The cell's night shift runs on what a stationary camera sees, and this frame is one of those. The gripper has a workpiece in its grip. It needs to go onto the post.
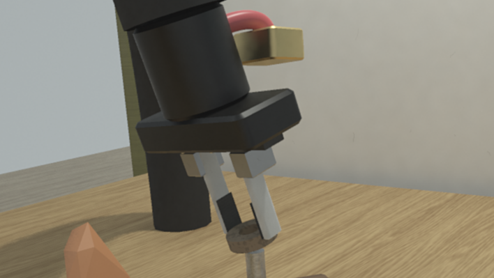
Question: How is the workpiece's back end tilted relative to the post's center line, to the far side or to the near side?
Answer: near side
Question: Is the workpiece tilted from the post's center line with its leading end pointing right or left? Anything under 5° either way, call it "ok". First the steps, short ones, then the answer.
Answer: Leading end at [253, 241]
10 mm back along its center line: [249, 229]
If it were straight, that would be at [252, 228]
The difference has a component of 3.2 px left
At about 1.32 px/mm, that's 3.2 / 1.32 = 2.4 mm
Its back end leans asin(2.4 / 10) = 14° that way, so its leading end points right
=> right
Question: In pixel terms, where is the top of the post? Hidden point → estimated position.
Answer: [254, 250]
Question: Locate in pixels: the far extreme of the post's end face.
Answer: [254, 247]
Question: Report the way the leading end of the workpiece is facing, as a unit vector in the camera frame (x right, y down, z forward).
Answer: [0.29, 0.91, 0.29]
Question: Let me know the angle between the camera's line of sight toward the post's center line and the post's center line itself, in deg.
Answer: 71
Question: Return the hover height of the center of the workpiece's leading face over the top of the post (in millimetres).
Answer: 8.1
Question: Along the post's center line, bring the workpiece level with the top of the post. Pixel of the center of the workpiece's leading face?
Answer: [254, 251]
